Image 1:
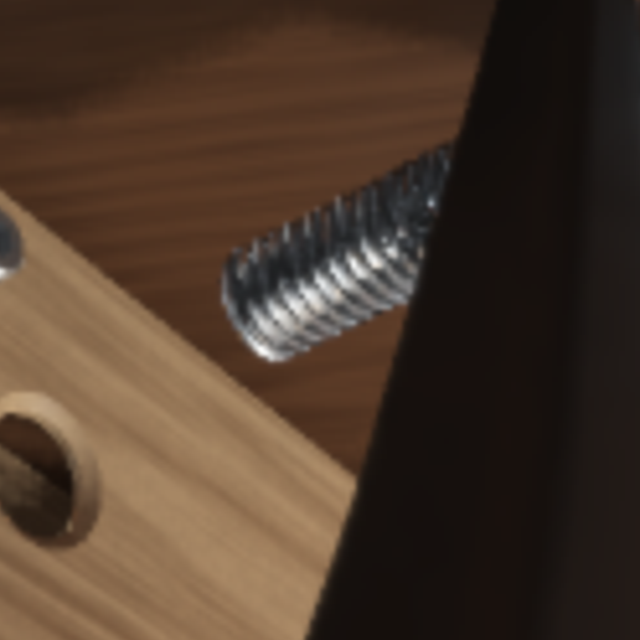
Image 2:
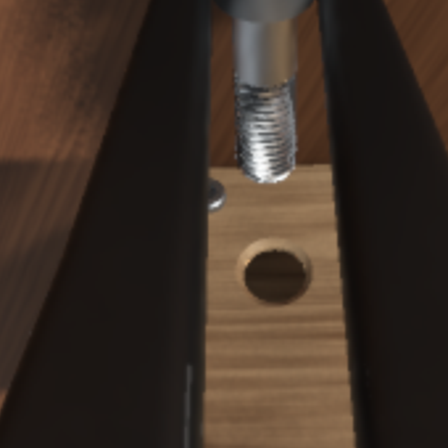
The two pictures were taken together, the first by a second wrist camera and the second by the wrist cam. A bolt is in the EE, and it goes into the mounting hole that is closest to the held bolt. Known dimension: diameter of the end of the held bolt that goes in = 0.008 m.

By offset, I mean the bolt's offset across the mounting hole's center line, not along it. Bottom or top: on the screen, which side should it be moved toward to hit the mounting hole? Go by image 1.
bottom

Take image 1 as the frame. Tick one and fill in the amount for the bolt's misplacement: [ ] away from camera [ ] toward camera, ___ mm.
Away from camera, 4 mm

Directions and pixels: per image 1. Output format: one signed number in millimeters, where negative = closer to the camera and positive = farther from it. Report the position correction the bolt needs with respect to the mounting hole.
-4

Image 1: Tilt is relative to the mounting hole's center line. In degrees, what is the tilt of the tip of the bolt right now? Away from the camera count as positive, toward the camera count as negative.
-4°
